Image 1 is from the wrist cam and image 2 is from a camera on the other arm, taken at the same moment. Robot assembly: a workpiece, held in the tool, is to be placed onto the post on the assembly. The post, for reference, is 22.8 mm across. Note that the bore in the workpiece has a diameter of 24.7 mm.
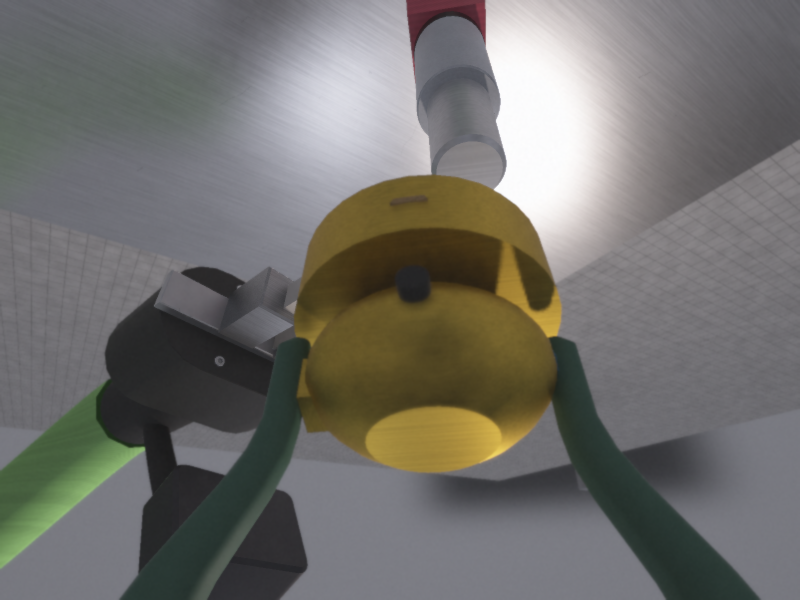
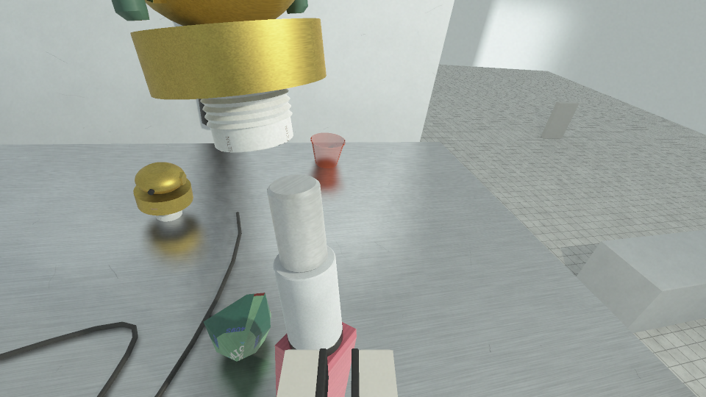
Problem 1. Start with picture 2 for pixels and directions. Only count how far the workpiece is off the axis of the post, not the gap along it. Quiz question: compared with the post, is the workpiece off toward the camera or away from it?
Toward it
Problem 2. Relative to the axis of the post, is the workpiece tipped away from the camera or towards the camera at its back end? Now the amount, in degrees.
Away, 2°
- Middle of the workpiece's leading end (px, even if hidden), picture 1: (420, 228)
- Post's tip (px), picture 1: (469, 171)
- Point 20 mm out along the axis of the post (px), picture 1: (476, 212)
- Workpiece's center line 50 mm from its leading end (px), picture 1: (429, 384)
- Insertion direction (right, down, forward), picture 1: [0.00, -0.74, 0.67]
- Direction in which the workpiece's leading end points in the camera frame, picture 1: [-0.01, -0.71, 0.70]
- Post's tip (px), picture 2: (293, 183)
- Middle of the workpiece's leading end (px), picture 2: (255, 140)
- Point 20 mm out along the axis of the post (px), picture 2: (286, 139)
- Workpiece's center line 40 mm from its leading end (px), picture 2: (229, 15)
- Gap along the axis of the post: 24.2 mm
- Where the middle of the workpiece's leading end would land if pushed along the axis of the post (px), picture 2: (266, 198)
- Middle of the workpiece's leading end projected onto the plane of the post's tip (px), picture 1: (418, 177)
